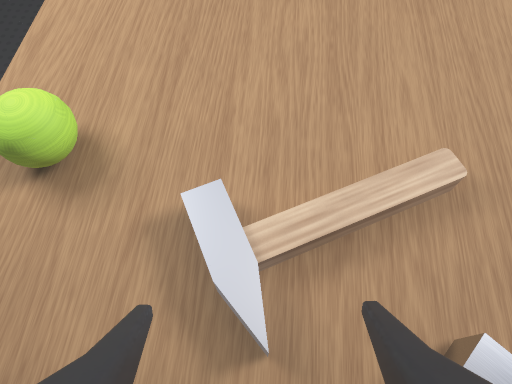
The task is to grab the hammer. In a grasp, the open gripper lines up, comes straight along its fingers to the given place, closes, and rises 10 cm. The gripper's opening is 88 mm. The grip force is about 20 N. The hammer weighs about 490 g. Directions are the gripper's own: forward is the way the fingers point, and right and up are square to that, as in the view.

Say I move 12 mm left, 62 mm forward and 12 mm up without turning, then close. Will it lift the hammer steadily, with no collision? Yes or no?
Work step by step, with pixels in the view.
Open fingertips: (156, 219) and (312, 216)
Their height above the table: 37 mm
Way in: clear.
Between the pads: nothing. They close 10 mm to the side of it.
Answer: No
